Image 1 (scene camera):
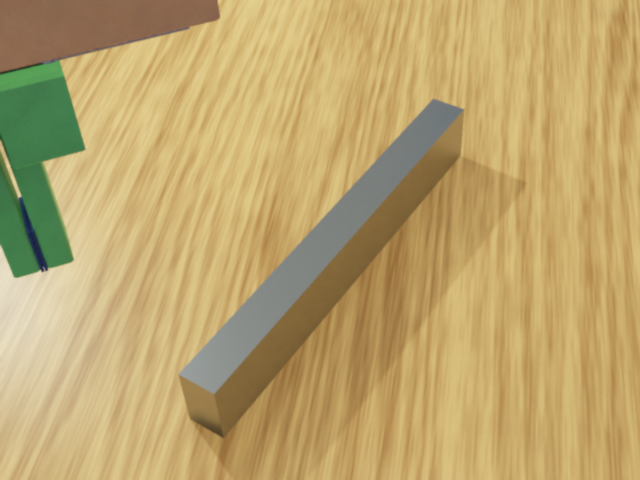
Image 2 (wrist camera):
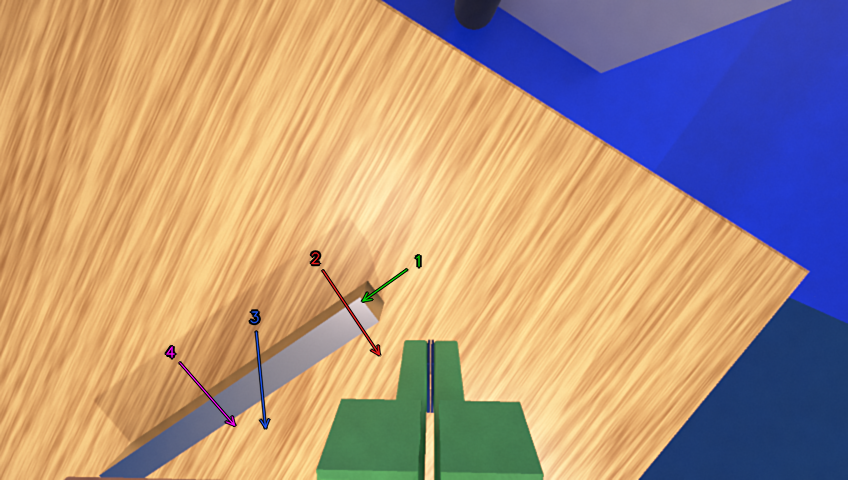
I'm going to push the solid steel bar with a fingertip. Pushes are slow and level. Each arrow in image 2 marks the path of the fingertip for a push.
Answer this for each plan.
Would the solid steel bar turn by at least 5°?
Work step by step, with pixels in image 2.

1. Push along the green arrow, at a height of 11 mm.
Center of mass: [242, 388]
Path: [406, 269] to [363, 300]
The line of the push goes through the center of mass.
That leaves almost no lever to turn it.
Answer: No.
